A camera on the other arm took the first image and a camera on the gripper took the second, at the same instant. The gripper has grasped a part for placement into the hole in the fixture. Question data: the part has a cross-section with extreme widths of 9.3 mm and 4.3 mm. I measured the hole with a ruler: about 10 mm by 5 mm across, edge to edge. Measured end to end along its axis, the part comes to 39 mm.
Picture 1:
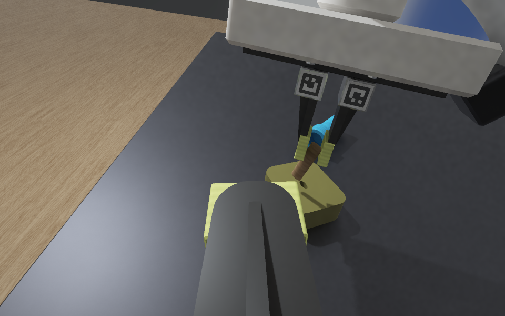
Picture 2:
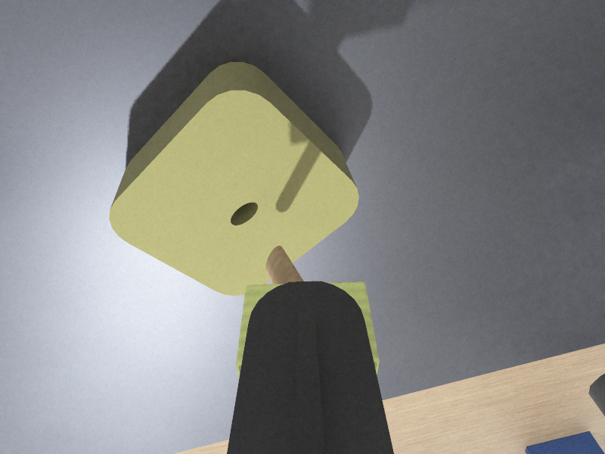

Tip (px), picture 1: (295, 176)
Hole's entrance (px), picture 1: (303, 184)
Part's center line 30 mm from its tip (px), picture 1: (311, 153)
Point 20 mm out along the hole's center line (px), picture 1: (309, 166)
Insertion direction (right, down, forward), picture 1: [-0.12, 0.79, 0.59]
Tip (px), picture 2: (274, 260)
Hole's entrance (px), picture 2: (244, 214)
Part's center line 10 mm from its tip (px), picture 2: (285, 279)
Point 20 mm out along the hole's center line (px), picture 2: (246, 262)
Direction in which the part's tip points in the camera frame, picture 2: [-0.33, -0.41, 0.85]
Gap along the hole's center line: 11.9 mm
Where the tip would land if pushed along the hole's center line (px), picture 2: (271, 232)
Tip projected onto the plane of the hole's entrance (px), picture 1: (292, 187)

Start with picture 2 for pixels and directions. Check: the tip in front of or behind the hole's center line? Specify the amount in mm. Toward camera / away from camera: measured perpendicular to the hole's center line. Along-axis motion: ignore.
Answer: Behind, 7.8 mm

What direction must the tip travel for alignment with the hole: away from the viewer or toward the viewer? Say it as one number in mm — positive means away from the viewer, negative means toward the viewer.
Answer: -7.8

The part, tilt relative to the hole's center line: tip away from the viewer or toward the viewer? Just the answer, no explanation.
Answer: Away

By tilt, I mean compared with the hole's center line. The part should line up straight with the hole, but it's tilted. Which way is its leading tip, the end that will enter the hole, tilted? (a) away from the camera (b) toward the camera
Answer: a

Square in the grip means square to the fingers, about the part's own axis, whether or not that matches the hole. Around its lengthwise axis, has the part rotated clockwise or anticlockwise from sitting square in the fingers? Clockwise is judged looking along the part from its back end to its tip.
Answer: Clockwise

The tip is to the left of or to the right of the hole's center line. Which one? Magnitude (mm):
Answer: Right, 7.4 mm

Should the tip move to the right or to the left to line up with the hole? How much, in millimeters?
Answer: Left, 7.4 mm

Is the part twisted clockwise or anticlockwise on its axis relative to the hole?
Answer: Anticlockwise

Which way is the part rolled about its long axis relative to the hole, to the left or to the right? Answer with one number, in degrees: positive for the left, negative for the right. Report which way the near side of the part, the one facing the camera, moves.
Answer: 23.1
